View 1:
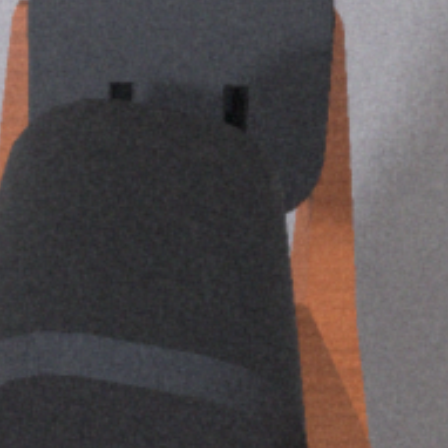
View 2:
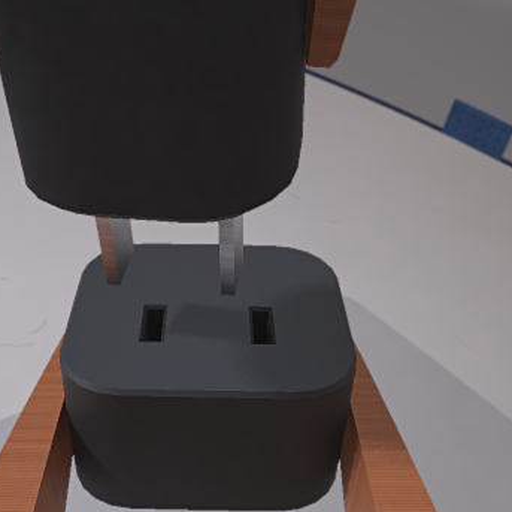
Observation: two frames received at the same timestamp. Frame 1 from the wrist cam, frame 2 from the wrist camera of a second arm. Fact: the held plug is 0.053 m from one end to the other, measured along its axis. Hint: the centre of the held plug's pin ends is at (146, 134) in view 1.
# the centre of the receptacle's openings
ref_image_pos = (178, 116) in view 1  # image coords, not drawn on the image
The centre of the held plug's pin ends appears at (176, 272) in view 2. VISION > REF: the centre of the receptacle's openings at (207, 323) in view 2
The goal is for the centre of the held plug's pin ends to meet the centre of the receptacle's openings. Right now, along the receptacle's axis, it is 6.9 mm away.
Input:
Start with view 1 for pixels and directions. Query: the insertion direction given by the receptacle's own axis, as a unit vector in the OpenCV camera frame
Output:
[0.01, -0.50, 0.87]
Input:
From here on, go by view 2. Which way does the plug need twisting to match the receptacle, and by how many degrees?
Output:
Counterclockwise, 10°
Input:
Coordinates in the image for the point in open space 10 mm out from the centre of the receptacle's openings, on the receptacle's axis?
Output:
(209, 248)
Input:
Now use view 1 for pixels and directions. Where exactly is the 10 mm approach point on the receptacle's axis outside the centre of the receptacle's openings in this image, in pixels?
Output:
(181, 142)
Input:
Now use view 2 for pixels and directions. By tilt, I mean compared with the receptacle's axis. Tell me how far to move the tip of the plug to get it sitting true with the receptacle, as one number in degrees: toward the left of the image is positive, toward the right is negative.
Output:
3°
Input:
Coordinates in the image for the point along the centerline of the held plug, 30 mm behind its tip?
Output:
(153, 20)
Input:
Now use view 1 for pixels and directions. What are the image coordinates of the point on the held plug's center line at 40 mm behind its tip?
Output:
(123, 371)
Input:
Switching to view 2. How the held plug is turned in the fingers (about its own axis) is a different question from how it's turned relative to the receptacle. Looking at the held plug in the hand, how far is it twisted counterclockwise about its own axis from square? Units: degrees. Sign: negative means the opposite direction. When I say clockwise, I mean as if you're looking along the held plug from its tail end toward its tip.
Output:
-9
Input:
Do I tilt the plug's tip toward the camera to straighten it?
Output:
Yes.
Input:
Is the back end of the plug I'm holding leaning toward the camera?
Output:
Yes.
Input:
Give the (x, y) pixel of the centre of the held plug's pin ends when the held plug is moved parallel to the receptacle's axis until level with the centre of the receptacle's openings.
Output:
(176, 323)
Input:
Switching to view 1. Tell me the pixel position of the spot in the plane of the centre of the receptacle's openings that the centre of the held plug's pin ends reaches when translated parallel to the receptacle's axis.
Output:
(145, 117)
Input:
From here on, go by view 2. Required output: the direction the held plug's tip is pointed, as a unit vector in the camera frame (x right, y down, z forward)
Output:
[0.04, 0.61, 0.79]
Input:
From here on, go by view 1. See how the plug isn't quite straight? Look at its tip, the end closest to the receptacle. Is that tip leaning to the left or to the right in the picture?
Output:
Right
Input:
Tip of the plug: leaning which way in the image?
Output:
Right
